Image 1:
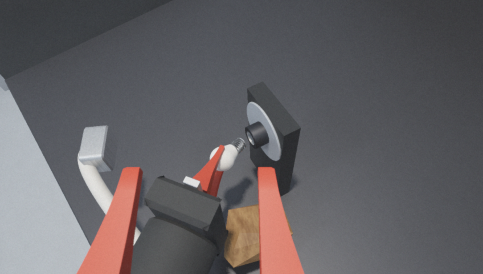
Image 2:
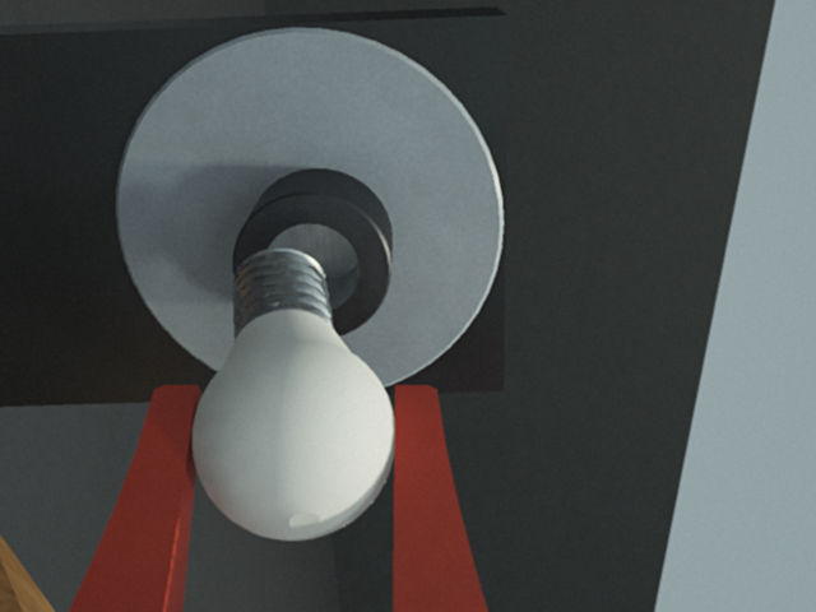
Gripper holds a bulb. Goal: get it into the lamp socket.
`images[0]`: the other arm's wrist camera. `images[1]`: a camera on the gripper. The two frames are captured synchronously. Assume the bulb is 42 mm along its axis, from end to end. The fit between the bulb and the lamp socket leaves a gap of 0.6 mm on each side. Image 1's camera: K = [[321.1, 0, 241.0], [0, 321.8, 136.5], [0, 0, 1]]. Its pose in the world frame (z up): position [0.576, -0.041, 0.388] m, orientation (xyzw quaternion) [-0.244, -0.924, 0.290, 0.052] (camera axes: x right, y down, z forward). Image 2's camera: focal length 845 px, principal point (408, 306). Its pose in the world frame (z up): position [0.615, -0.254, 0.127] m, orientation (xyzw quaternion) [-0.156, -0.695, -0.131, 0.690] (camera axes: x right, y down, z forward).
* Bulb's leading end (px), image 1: (241, 142)
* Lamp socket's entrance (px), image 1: (250, 138)
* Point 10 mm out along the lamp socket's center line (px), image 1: (242, 142)
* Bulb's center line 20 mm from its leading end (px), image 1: (228, 153)
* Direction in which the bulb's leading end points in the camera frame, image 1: [0.66, -0.53, 0.53]
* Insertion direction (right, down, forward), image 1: [0.88, -0.42, 0.24]
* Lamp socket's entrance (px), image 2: (311, 269)
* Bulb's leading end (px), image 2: (279, 281)
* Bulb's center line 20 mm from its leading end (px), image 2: (289, 379)
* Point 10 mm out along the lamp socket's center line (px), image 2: (304, 293)
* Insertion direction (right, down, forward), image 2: [0.00, -0.40, 0.92]
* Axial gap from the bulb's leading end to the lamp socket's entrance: 9.5 mm
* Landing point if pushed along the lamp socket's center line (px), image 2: (287, 259)
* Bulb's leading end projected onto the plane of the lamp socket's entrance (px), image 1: (249, 138)
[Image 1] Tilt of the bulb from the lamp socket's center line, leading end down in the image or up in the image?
Up
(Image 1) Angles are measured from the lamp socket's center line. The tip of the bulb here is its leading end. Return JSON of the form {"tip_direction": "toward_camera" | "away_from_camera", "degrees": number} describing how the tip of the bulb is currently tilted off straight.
{"tip_direction": "away_from_camera", "degrees": 19}
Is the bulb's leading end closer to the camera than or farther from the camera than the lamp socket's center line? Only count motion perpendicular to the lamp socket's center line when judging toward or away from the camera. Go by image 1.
Farther
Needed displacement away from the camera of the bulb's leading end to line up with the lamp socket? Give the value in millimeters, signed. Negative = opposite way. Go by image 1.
-4.2
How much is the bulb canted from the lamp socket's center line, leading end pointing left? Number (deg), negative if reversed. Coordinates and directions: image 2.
16
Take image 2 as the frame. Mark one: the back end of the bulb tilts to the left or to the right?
right
